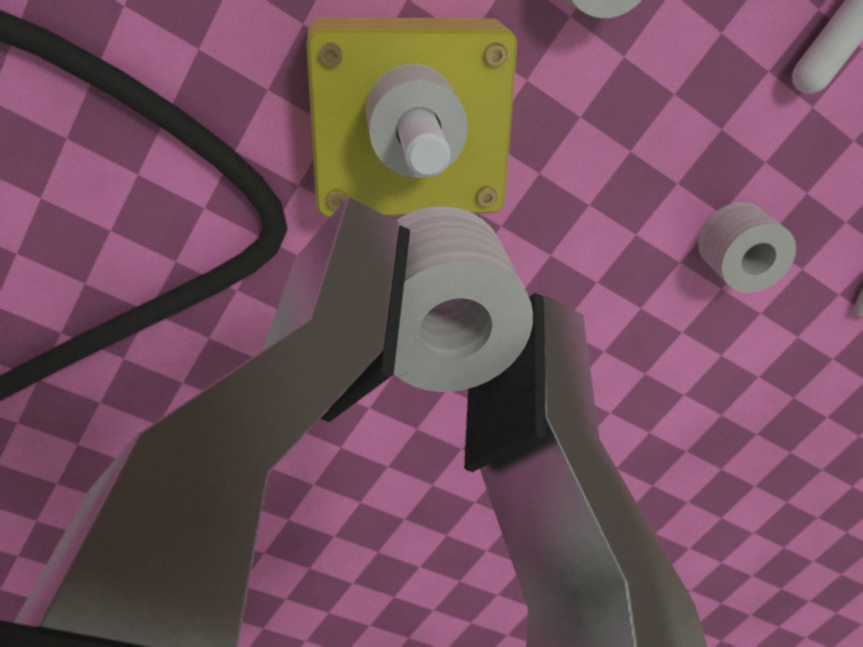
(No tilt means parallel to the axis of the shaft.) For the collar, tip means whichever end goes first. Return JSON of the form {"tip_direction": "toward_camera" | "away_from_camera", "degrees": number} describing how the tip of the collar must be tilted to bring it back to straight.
{"tip_direction": "away_from_camera", "degrees": 4}

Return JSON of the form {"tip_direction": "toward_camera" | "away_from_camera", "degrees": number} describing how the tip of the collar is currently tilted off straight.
{"tip_direction": "toward_camera", "degrees": 4}

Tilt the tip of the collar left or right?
Right

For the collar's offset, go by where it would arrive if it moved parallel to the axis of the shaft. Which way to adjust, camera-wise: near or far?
Near.

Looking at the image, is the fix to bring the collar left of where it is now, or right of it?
The fix is to bring it right.

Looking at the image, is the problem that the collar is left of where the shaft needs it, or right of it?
It's left of it.

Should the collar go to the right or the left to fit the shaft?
It should go to the right.
